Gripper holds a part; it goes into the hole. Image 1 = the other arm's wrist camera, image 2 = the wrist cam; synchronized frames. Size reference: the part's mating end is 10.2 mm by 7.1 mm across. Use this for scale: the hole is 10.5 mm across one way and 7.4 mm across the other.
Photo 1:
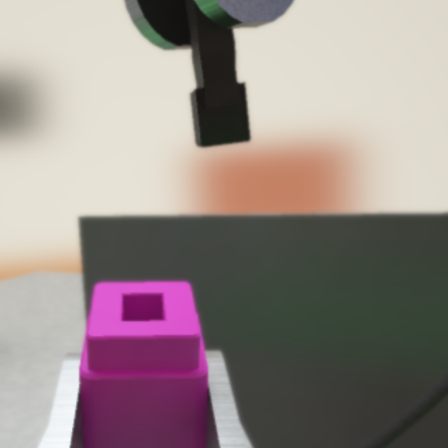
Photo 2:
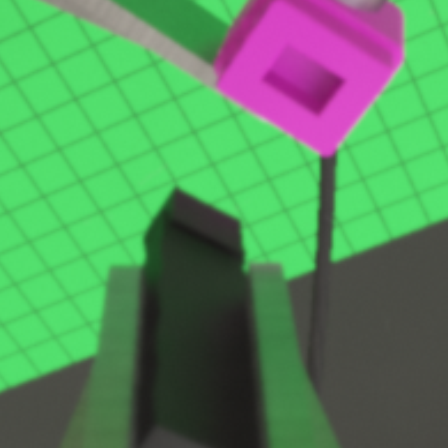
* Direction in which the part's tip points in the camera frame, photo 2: [0.00, -0.41, 0.91]
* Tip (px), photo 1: (221, 144)
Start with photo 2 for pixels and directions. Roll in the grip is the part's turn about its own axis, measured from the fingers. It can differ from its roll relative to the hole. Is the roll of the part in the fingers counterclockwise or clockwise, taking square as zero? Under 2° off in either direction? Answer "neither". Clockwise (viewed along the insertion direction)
Clockwise
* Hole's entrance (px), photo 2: (302, 80)
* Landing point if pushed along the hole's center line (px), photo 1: (215, 320)
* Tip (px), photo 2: (194, 221)
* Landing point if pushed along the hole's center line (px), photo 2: (230, 119)
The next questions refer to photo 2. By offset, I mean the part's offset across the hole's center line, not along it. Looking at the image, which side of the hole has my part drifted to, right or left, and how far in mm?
Left, 9 mm
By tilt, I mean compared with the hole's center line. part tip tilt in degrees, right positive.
-11
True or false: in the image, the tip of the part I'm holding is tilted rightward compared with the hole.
False
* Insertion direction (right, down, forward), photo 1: [0.01, 0.94, 0.34]
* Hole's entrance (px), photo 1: (142, 306)
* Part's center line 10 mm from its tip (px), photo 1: (214, 76)
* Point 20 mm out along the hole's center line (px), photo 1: (141, 197)
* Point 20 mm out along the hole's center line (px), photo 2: (288, 142)
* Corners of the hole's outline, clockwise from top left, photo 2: (286, 43), (344, 80), (317, 116), (260, 80)
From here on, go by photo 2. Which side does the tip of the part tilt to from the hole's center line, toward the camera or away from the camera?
Away
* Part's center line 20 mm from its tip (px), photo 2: (195, 317)
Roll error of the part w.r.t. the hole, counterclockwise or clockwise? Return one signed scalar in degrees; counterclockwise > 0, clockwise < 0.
0
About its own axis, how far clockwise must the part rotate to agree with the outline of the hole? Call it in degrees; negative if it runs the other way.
0
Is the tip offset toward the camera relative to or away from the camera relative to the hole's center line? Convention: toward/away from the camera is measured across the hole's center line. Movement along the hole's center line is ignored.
Away
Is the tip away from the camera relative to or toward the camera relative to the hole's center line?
Away
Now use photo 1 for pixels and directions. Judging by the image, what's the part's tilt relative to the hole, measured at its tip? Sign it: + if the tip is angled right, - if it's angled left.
7°
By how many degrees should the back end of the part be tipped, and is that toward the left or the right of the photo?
7°, toward the right.
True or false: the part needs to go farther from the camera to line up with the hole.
True
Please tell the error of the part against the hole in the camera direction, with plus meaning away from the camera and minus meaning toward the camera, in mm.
-5 mm
